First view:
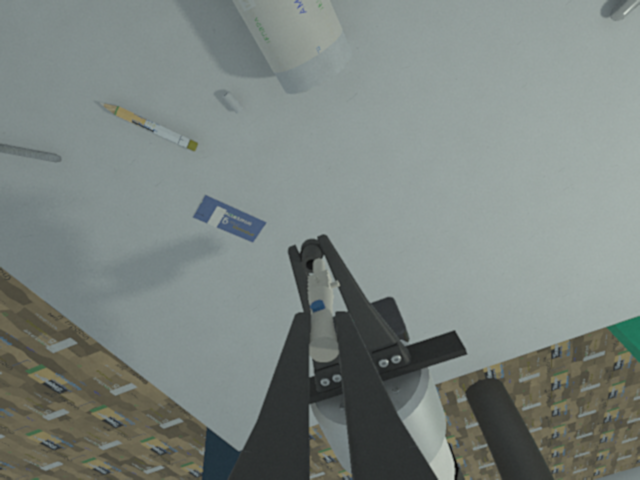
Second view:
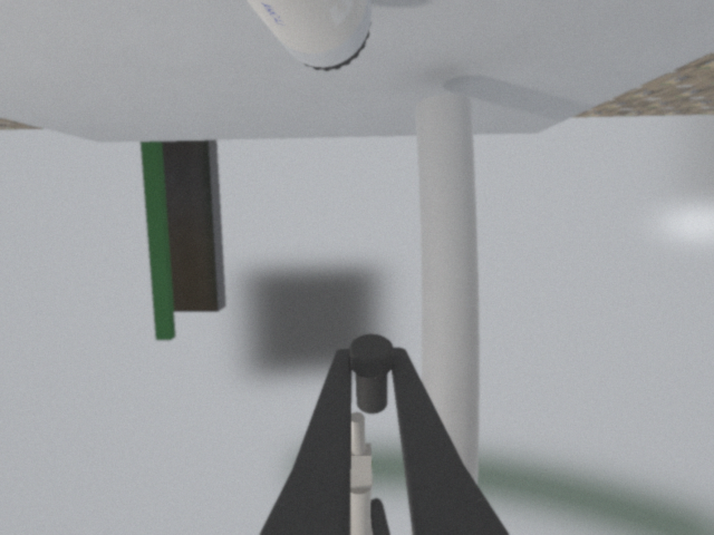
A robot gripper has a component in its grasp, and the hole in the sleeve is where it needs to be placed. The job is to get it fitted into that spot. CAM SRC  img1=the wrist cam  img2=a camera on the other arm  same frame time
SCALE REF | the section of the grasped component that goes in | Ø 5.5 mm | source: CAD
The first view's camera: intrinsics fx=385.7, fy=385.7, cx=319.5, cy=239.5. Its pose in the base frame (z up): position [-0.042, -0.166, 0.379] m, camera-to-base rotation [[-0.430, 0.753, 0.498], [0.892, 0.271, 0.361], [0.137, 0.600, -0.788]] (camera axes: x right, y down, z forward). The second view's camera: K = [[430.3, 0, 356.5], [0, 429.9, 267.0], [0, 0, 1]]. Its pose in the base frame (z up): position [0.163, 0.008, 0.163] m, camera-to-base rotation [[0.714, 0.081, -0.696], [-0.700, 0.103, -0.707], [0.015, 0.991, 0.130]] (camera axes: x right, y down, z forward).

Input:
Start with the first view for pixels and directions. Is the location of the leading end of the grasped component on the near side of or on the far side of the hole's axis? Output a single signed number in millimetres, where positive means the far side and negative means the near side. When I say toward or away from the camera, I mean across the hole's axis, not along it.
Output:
-5
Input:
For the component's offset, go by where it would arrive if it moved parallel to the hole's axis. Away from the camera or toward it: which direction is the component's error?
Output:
Toward the camera.
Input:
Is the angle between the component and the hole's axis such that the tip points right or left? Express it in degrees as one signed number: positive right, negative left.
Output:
-1.4
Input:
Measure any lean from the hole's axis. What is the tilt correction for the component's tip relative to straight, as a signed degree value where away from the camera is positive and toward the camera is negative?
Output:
+3.8°
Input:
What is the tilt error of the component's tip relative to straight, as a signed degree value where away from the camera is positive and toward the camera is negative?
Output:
-3.8°
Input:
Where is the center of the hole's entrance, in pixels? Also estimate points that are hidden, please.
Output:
(311, 264)
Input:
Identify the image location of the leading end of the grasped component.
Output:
(319, 263)
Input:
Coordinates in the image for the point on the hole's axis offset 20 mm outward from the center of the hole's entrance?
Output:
(310, 280)
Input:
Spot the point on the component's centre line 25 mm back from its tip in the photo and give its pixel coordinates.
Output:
(320, 288)
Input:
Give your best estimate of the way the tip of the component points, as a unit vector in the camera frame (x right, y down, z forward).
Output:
[-0.03, -0.38, 0.92]
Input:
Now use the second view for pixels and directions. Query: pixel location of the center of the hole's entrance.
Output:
(372, 402)
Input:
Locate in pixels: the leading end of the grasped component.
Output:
(356, 417)
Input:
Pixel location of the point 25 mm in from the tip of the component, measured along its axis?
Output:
(358, 468)
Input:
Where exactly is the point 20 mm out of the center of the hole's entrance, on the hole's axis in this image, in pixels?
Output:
(372, 444)
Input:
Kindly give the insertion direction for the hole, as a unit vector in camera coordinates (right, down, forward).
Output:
[-0.02, -0.89, -0.46]
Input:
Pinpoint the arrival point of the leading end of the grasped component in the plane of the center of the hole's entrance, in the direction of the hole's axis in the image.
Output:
(356, 397)
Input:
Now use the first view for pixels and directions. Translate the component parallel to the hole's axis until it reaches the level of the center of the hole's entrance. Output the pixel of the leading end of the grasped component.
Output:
(319, 256)
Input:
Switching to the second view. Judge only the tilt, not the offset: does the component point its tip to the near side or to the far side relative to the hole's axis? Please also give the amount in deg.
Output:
far side, 4.1°
